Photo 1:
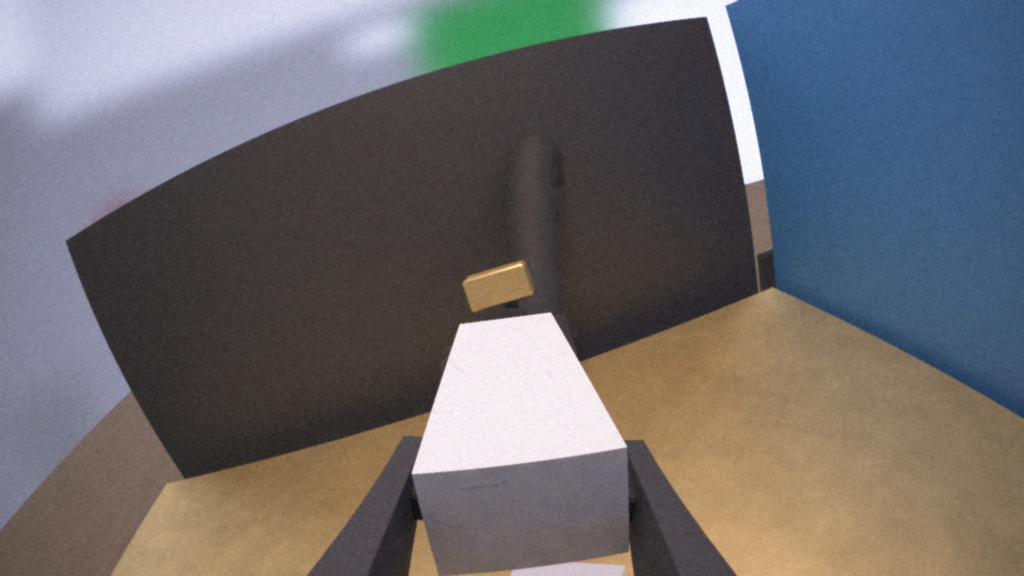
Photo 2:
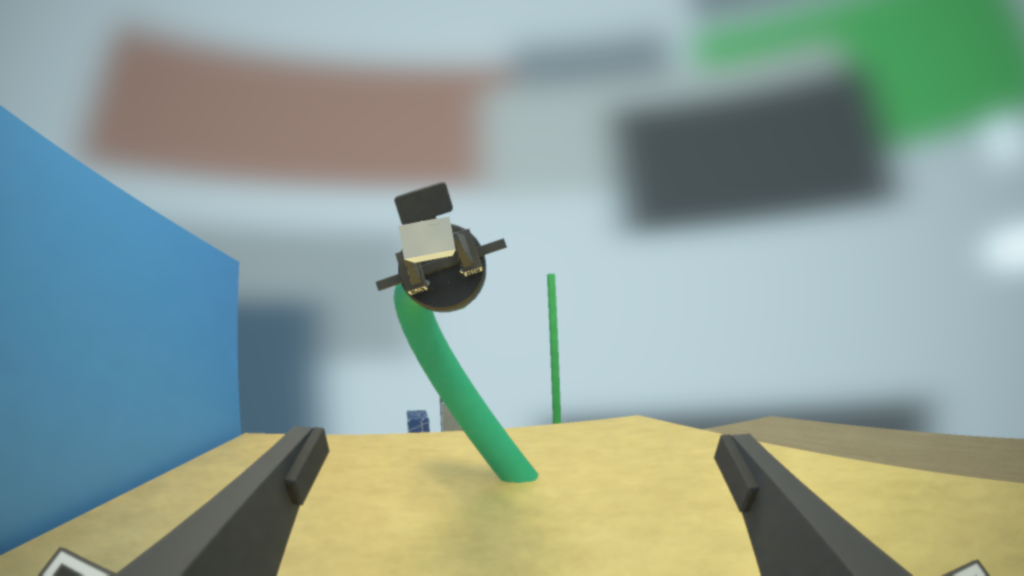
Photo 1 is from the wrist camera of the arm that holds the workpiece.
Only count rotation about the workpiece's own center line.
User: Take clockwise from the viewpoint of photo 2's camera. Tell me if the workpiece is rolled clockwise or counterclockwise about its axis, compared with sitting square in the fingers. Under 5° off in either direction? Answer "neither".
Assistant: Clockwise

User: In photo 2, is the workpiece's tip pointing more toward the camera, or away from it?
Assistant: Toward
